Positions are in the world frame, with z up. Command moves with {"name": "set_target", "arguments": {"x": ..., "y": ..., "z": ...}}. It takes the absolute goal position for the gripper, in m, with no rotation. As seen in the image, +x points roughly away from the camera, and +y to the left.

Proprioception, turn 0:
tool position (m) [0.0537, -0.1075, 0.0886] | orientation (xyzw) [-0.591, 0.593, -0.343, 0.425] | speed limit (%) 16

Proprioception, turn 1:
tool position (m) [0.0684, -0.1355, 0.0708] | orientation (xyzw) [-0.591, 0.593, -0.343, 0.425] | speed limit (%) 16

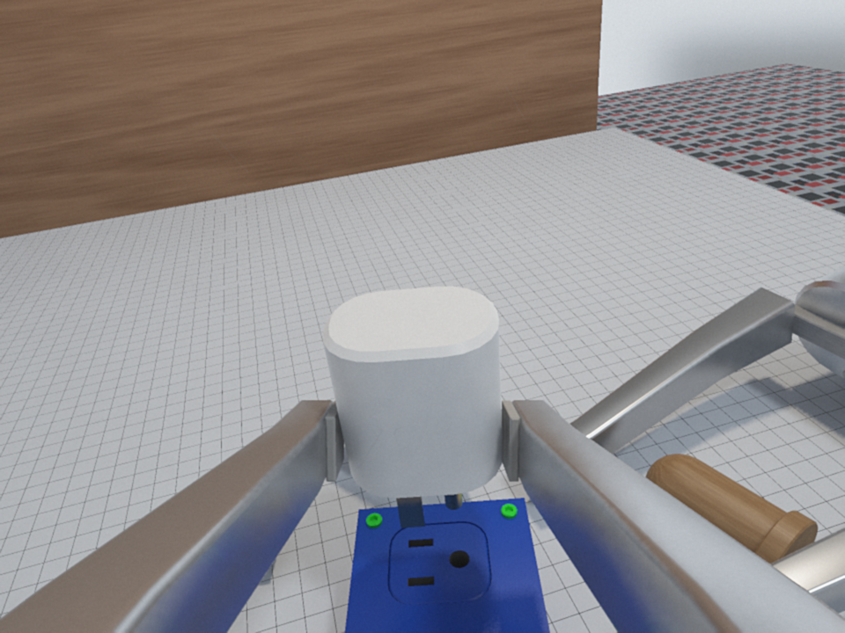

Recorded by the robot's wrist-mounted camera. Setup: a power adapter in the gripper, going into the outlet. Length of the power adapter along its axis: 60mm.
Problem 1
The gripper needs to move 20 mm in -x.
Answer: {"name": "set_target", "arguments": {"x": 0.0484, "y": -0.1355, "z": 0.0708}}

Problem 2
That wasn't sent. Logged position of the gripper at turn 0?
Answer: [0.0537, -0.1075, 0.0886]

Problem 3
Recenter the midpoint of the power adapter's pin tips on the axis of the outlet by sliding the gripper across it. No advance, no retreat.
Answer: {"name": "set_target", "arguments": {"x": 0.0665, "y": -0.1356, "z": 0.0708}}

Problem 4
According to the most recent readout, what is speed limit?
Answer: 16%
